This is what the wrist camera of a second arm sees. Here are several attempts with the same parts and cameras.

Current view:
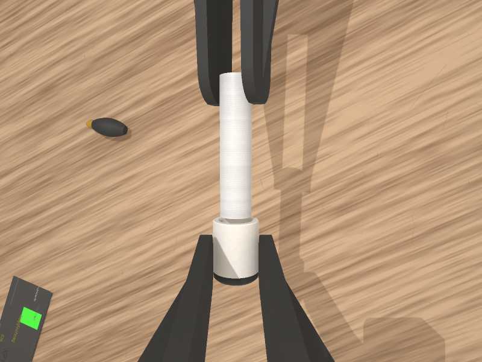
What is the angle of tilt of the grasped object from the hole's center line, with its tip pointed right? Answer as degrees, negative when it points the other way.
0
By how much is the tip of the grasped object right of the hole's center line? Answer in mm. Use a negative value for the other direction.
0.0
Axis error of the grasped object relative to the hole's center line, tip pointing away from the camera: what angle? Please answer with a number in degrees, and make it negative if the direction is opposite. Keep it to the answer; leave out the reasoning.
0
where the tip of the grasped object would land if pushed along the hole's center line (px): (235, 219)

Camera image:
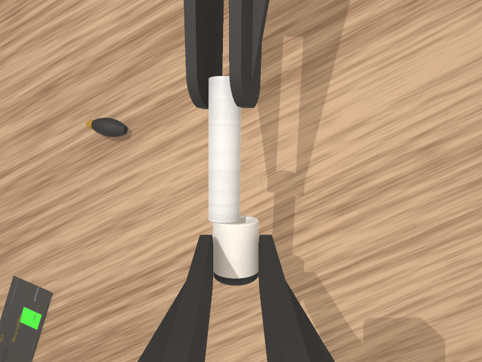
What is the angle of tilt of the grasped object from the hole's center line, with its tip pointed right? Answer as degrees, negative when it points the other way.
-1
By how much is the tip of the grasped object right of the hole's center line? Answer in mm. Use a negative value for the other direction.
-4.8
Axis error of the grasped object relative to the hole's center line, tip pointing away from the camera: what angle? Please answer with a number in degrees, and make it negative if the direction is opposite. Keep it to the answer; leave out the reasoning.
0
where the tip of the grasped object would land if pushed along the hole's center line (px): (224, 219)

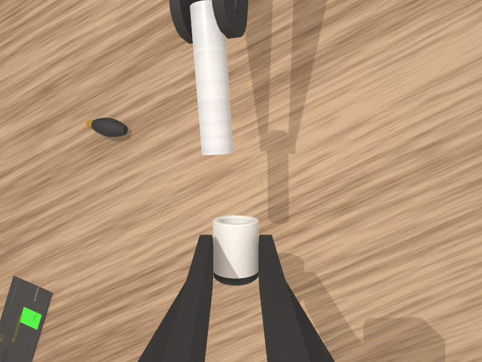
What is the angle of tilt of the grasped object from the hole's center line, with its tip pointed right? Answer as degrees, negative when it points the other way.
+4
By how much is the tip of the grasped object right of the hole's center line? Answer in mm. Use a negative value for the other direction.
-7.2
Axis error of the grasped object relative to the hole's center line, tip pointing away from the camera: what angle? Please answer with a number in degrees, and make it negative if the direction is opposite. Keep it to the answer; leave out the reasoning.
+2
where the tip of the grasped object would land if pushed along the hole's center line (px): (218, 219)

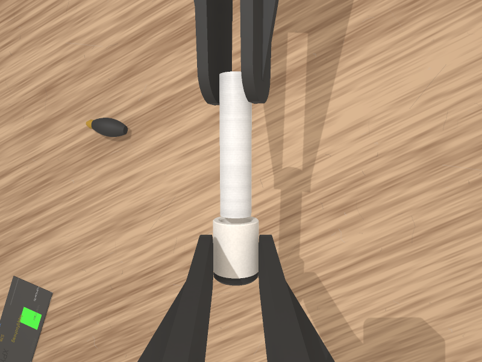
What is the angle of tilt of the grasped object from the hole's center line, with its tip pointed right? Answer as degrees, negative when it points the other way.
0
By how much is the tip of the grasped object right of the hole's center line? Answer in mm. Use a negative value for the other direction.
0.0
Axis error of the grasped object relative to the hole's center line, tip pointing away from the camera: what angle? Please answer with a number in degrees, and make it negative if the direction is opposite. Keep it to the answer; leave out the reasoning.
0
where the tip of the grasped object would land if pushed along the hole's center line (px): (235, 219)

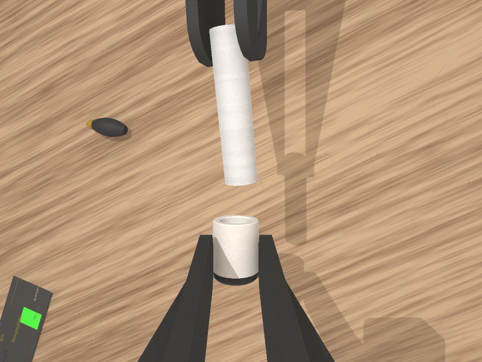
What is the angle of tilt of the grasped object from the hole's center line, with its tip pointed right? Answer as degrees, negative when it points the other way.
+5
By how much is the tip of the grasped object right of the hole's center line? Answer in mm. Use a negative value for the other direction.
+2.2
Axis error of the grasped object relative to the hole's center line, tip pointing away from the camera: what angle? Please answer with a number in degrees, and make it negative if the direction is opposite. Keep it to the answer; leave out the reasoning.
+6
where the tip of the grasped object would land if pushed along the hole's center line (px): (241, 222)

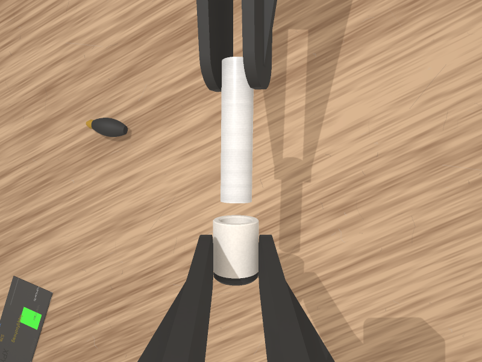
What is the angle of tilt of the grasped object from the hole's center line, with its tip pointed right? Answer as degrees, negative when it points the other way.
-1
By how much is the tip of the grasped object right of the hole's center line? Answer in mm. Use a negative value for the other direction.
+0.1
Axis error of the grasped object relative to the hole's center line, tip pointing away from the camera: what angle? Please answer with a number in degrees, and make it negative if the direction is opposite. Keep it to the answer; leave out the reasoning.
-2
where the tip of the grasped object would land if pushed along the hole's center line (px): (236, 219)

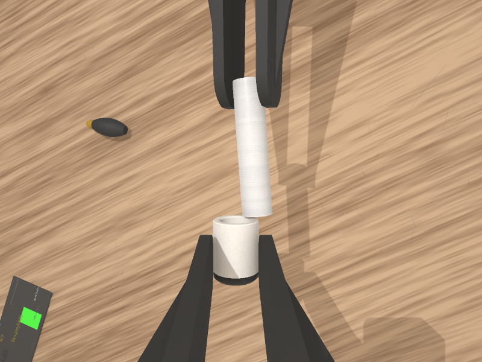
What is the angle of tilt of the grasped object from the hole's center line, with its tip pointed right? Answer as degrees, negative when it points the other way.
+4
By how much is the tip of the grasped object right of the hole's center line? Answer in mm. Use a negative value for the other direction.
+8.9
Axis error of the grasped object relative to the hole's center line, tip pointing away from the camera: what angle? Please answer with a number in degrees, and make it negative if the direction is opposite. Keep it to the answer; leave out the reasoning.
-2
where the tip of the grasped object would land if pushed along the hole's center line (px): (257, 216)

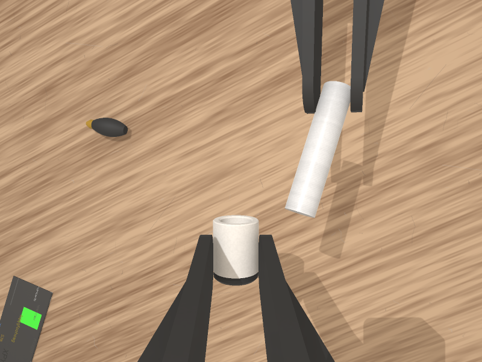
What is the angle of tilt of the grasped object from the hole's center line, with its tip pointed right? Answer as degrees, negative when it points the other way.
-17
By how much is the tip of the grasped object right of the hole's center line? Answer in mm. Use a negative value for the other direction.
+25.9
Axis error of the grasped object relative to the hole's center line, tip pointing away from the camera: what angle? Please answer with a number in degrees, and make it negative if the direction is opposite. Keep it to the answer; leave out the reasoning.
-13
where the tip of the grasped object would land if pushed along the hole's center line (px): (299, 219)
